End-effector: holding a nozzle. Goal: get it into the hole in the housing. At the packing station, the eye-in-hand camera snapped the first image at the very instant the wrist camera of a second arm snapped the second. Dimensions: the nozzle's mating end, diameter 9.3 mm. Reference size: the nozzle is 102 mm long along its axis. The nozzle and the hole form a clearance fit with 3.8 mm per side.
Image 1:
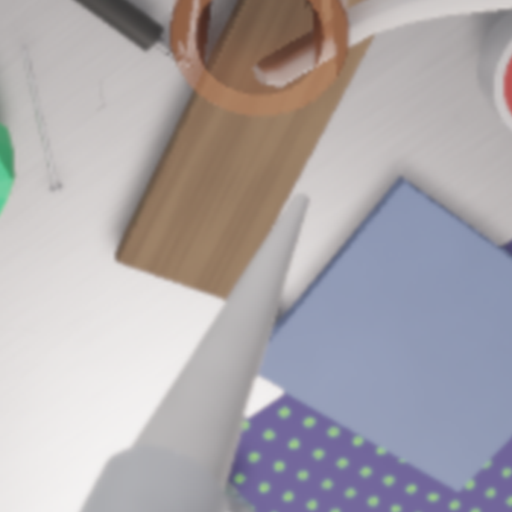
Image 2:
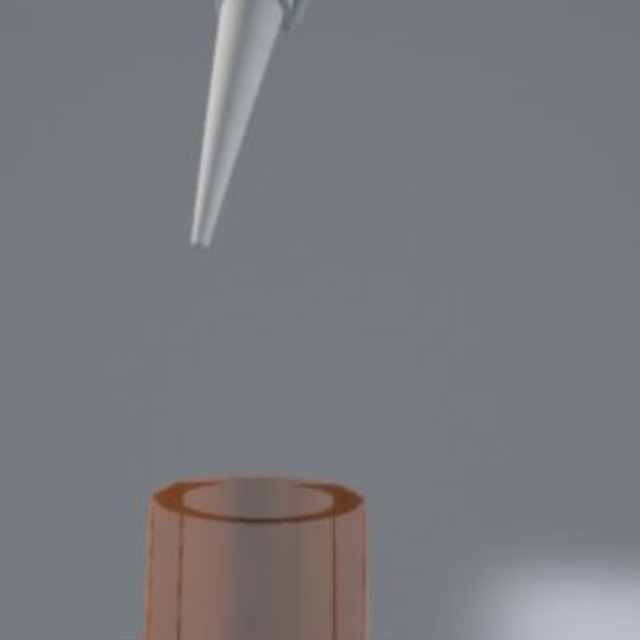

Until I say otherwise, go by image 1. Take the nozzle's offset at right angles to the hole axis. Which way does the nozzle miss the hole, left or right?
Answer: right
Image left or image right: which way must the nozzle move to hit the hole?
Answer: Image left
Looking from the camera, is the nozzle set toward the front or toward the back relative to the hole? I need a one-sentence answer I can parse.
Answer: It is set toward the back.
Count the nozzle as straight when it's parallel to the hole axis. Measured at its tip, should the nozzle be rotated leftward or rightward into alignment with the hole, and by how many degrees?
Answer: Leftward, 14°
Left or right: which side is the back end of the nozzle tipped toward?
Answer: Left
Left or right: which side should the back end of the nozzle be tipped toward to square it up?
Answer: Right
